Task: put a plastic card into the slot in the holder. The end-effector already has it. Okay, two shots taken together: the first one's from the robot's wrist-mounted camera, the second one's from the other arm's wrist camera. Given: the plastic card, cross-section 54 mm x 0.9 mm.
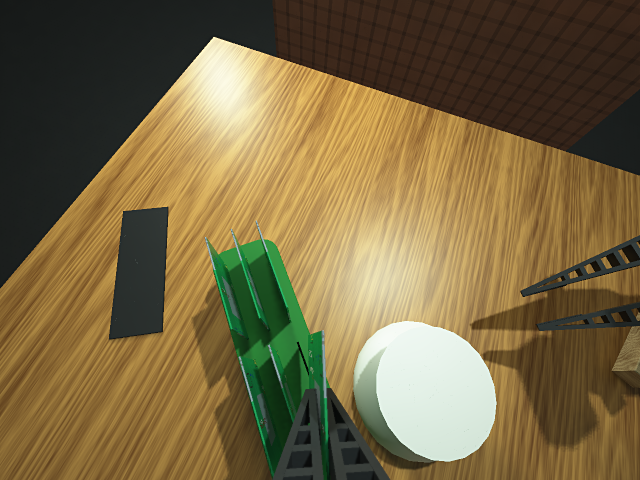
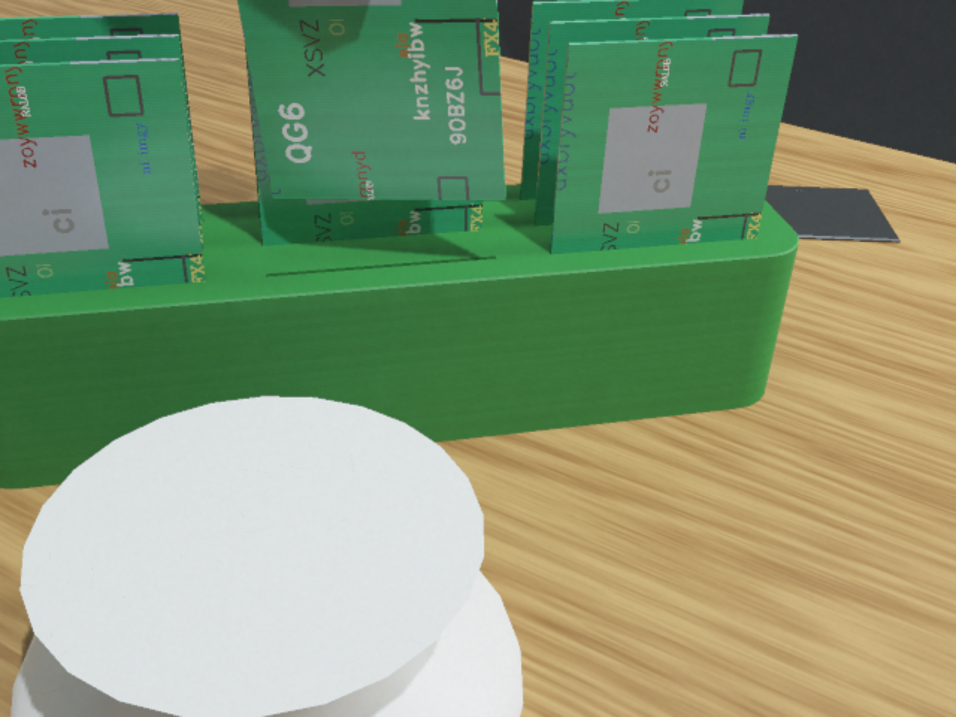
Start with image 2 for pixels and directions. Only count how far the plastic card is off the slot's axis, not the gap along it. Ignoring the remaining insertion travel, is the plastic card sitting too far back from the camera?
Yes.
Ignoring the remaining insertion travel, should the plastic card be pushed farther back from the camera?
No.
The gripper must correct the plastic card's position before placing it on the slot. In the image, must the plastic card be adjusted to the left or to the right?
To the left
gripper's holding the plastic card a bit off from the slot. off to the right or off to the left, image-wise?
to the right
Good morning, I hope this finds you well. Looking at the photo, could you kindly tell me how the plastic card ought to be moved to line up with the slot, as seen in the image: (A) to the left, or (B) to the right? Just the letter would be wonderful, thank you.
A
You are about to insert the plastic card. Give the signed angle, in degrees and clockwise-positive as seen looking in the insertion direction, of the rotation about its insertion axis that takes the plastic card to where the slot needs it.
-20°
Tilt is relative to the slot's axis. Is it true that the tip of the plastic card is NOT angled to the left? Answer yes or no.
yes
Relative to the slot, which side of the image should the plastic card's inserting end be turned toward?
Left
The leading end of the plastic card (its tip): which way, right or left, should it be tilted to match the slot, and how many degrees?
Left, 5°
